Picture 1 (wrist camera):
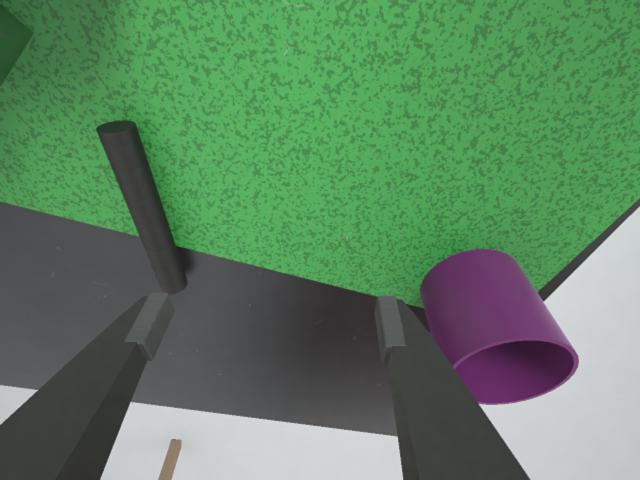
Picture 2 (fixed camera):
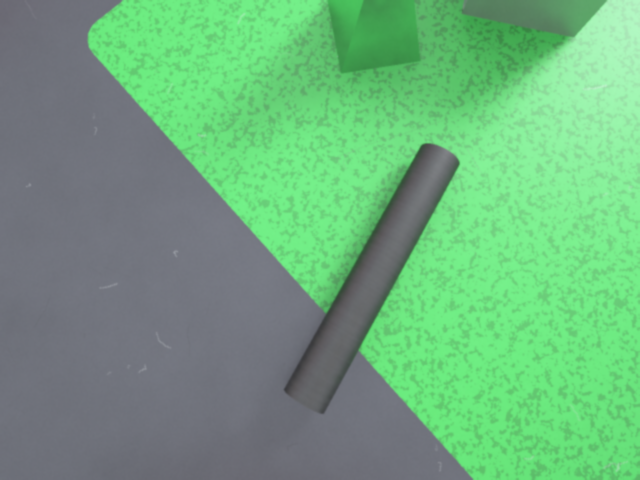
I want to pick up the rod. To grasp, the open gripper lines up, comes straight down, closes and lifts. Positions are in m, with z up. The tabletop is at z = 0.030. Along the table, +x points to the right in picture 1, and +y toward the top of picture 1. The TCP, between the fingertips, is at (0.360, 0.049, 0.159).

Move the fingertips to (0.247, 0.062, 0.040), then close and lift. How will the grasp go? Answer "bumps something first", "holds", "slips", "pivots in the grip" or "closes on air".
holds

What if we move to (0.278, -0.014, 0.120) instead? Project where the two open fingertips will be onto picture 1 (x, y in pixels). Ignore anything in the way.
(86, 320) and (217, 322)

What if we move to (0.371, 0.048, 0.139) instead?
(214, 268) and (395, 270)

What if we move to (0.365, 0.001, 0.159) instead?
(211, 371) and (375, 373)

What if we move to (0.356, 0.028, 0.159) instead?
(176, 335) and (360, 337)

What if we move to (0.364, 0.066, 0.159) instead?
(170, 270) and (391, 273)

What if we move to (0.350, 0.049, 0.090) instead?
(199, 203) and (342, 204)

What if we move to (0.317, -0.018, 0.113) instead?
(157, 316) and (283, 317)
